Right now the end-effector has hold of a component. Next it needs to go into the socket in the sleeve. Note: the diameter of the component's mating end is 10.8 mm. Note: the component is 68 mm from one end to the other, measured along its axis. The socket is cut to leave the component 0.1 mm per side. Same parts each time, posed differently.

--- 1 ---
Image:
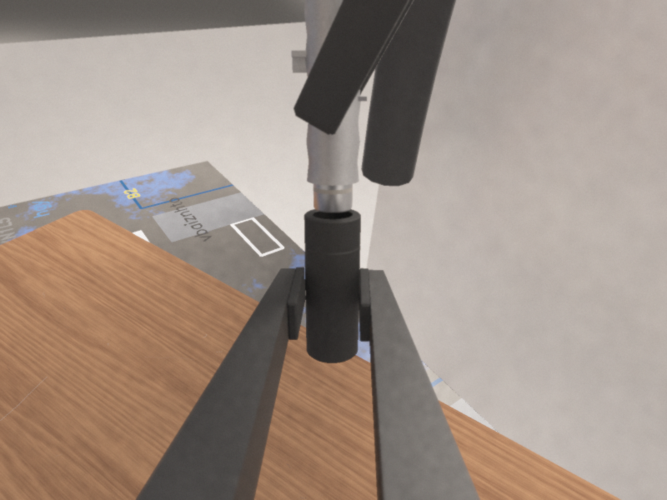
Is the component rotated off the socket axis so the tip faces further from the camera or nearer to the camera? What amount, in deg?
0.0°
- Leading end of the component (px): (332, 207)
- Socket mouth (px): (332, 213)
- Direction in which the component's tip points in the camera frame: [0.00, 0.94, 0.33]

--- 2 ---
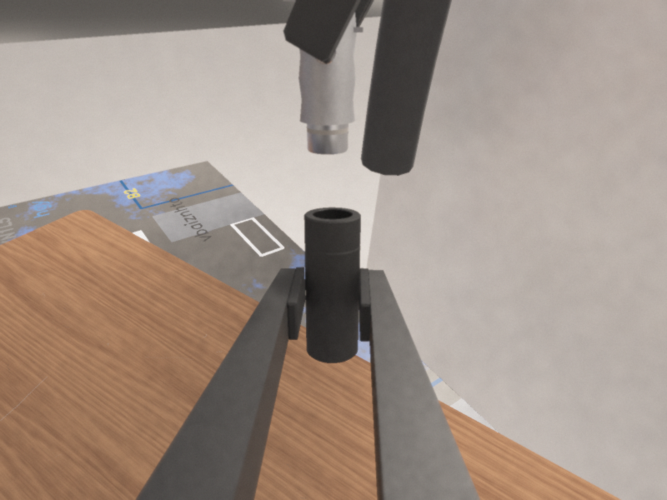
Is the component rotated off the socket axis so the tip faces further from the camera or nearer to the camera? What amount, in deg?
Further, 5.3°
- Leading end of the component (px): (327, 150)
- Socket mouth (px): (332, 213)
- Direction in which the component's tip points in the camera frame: [0.00, 0.91, 0.42]

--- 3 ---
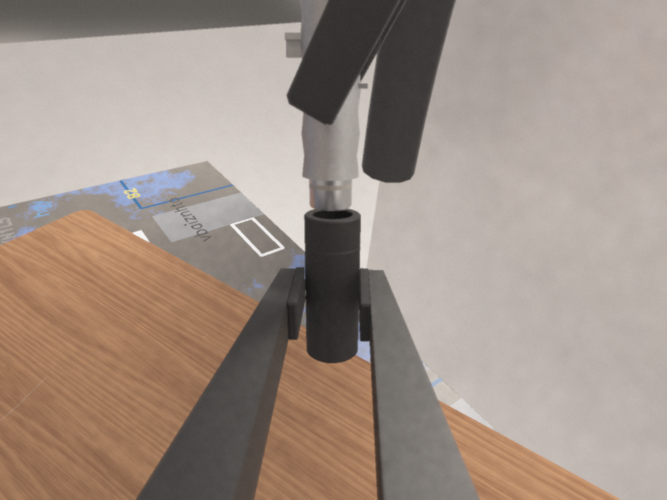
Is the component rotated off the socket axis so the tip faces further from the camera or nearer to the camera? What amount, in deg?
Nearer, 0.5°
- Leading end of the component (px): (330, 205)
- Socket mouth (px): (332, 213)
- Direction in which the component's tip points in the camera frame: [0.00, 0.95, 0.32]

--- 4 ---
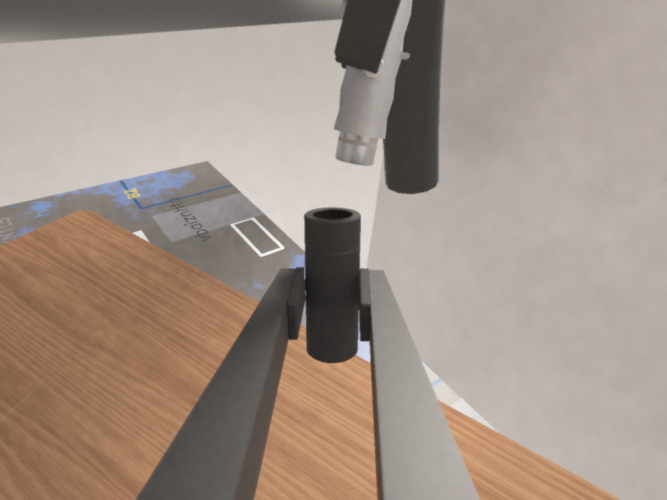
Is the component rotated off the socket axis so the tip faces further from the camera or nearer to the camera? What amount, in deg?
Nearer, 1.4°
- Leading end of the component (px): (353, 161)
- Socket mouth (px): (332, 213)
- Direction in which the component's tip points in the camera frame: [-0.18, 0.94, 0.31]

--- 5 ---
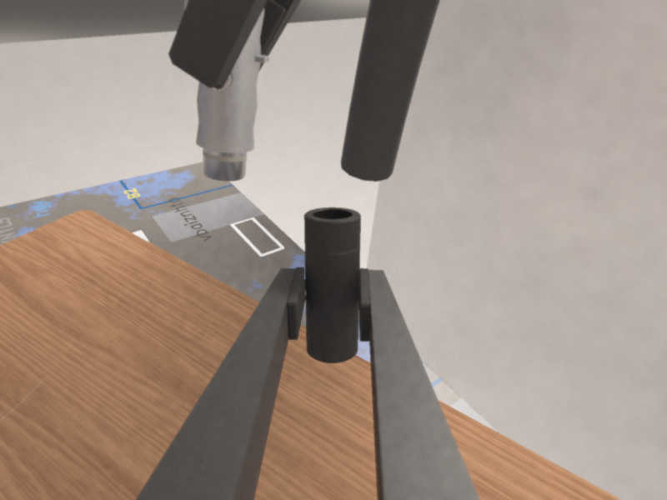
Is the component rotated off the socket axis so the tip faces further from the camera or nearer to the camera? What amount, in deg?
Further, 7.0°
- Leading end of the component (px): (224, 174)
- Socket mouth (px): (332, 213)
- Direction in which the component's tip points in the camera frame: [-0.14, 0.89, 0.43]

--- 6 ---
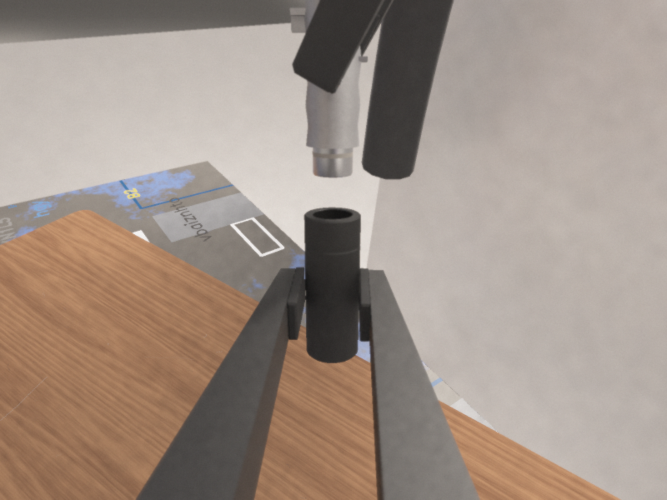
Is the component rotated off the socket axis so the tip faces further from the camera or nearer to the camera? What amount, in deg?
0.0°
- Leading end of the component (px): (332, 174)
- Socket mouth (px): (332, 213)
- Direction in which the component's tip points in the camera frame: [0.00, 0.94, 0.33]

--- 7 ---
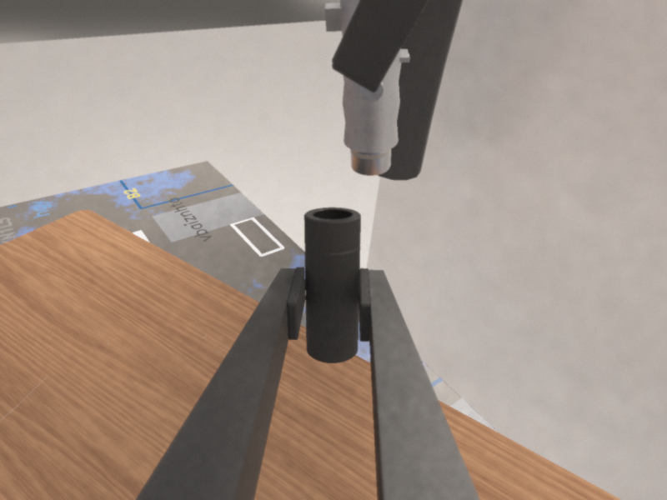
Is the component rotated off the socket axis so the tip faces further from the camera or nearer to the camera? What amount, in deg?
Further, 19.9°
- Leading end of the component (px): (370, 166)
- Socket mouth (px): (332, 213)
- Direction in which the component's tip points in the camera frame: [0.04, 0.77, 0.63]

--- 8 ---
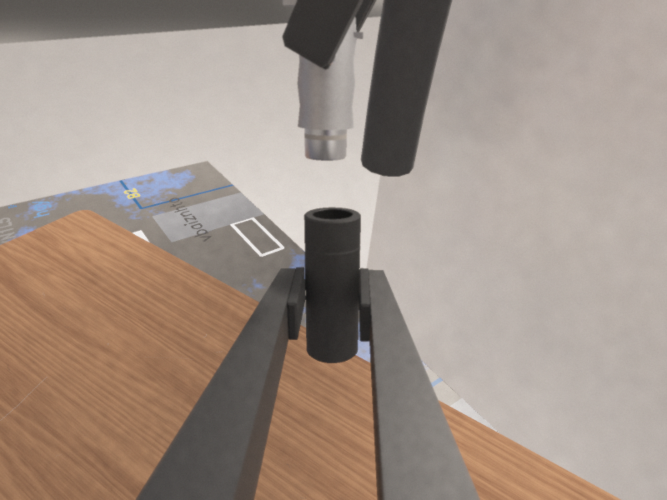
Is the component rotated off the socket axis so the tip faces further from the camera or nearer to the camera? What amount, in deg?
Further, 1.3°
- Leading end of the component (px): (325, 157)
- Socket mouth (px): (332, 213)
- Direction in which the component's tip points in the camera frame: [-0.02, 0.94, 0.35]
